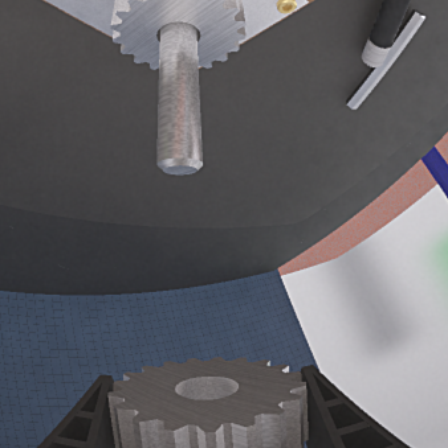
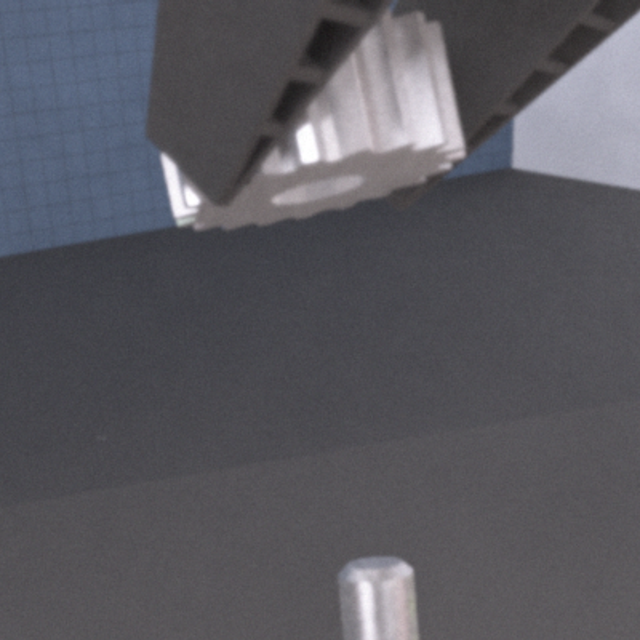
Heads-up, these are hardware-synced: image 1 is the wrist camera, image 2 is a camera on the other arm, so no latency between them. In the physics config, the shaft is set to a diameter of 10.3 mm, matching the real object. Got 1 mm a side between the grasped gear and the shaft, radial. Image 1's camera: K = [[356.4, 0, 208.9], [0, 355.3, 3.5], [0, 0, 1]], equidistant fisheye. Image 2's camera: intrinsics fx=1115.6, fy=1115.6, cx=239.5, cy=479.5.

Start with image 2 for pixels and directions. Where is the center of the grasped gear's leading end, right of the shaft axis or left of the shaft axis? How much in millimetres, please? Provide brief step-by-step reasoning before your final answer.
Leading end at (318, 190), shaft at (374, 563)
Gap along the axis ≈ 50.4 mm
Pushed straight on, it lands at (350, 567)
Its miss has a component of 24.0 px left
Scale that way ≈ 7.34 px/mm
Offset = 24.0 / 7.34 = 3.3 mm
Answer: 3.3 mm left
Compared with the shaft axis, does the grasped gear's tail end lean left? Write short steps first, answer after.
Leading end at (318, 190)
10 mm back along its center line: (302, 113)
If it were straight, that would be at (311, 111)
The difference has a component of 9.6 px left
At about 7.78 px/mm, that's 9.6 / 7.78 = 1.2 mm
Its tail end leans asin(1.2 / 10) = 7° that way, so its leading end points right
Answer: yes
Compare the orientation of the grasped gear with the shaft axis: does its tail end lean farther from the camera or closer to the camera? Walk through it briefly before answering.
If it were straight, the grasped gear would be seen about 96° from end-on
It's seen about 100° from end-on
Its tail end leans 100 - 96 = 4° farther from the camera, so its leading end points closer to the camera
Answer: farther
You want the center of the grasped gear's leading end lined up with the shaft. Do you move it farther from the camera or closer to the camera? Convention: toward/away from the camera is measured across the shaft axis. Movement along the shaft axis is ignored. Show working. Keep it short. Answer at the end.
Image 2: leading end at (318, 190), shaft at (374, 563)
Image 1: leading end at (206, 387), shaft at (180, 170)
Let g be the gap along the axis, d the offset away from image 2's camera, and s the offset to the right in image 2
s ≈ -3.3 mm
In image 2 it looks 48.7 mm out along the axis: 0.97 g + 0.23 d = 48.7
In image 1 it looks 3.3 mm across the axis (right is positive): -0.8 d - 0.6 s = 3.3
Solving: g = 50.6 mm, d = -1.6 mm
Answer: farther
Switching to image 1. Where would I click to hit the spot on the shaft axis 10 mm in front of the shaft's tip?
(181, 213)
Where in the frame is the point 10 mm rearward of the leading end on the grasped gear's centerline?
(210, 422)
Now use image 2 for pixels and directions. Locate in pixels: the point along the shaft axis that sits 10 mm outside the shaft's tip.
(368, 491)
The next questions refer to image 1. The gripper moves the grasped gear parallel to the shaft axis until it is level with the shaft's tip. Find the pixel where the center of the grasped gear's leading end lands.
(194, 172)
